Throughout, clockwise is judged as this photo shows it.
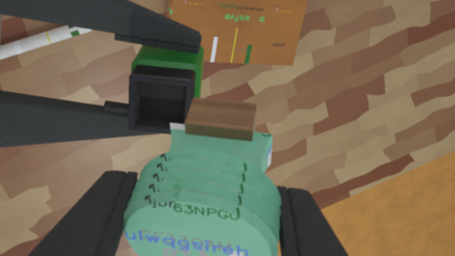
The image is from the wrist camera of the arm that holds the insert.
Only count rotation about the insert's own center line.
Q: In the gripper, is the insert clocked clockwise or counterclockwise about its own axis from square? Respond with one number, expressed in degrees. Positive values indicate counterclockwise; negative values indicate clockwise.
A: +6

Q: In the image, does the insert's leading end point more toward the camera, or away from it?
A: Away
